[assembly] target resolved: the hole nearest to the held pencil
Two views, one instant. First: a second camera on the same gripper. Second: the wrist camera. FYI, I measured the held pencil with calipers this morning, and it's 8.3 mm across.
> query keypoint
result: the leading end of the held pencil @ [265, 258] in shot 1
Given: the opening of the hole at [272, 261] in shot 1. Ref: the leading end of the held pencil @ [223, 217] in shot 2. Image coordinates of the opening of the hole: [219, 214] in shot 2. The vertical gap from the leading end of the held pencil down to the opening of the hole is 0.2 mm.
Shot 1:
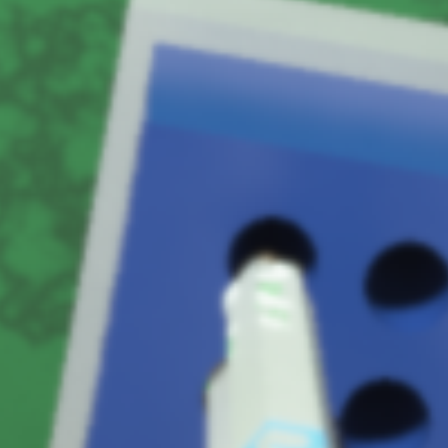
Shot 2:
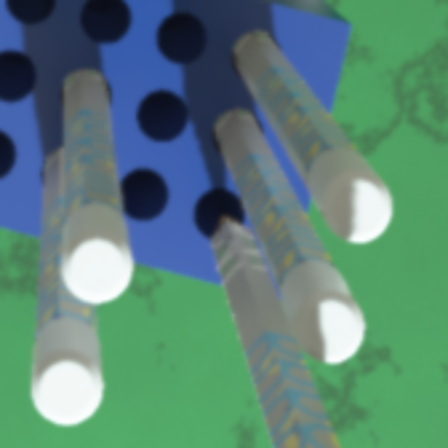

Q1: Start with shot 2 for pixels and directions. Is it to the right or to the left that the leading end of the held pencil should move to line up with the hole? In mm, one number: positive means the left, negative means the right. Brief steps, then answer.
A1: Leading end at [223, 217], hole at [219, 214]
Gap along the axis ≈ 0.2 mm
Pushed straight in, it lands at [223, 216]
Its miss has a component of 3.1 px to the right
Scale that way ≈ 5.55 px/mm
Offset = 3.1 / 5.55 = 0.6 mm
So: 0.6

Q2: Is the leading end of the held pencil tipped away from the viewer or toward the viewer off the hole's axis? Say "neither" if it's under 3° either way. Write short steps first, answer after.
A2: Leading end at [223, 217]
50 mm back along its center line: [270, 349]
If it were straight, that would be at [270, 349]
The difference has a component of 0.0 px toward the viewer
At about 7.5 px/mm, that's 0.0 / 7.5 = 0.0 mm
Its rear end leans asin(0.0 / 50) = 0° that way
So: neither

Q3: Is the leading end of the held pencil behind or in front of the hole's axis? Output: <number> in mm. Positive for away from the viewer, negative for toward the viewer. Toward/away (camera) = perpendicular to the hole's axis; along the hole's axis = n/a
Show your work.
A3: Shot 2: leading end at [223, 217], hole at [219, 214]
Shot 1: leading end at [265, 258], hole at [272, 261]
Let g be the gap along the axis, d the offset away from shot 2's camera, and s the offset to the right in shot 2
s ≈ 0.6 mm
In shot 2 it looks 0.6 mm out along the axis: 0.35 g + 0.94 d = 0.6
In shot 1 it looks -0.4 mm out along the axis: 0.29 g - 0.91 d + 0.29 s = -0.4
Solving: g = 0.0 mm, d = 0.6 mm
So: 0.6

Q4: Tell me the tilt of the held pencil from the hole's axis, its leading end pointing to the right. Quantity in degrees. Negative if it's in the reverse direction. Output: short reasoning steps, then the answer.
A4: Leading end at [223, 217]
50 mm back along its center line: [270, 349]
If it were straight, that would be at [270, 349]
The difference has a component of 0.0 px to the left
At about 7.22 px/mm, that's 0.0 / 7.22 = 0.0 mm
Its rear end leans asin(0.0 / 50) = 0° that way
So: 0

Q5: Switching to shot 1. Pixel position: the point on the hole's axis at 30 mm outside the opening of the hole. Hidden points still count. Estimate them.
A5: [284, 366]

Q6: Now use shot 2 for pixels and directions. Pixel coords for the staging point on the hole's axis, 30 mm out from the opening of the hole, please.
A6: [243, 285]

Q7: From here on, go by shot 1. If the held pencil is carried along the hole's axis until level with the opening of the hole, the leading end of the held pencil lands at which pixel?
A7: [265, 258]
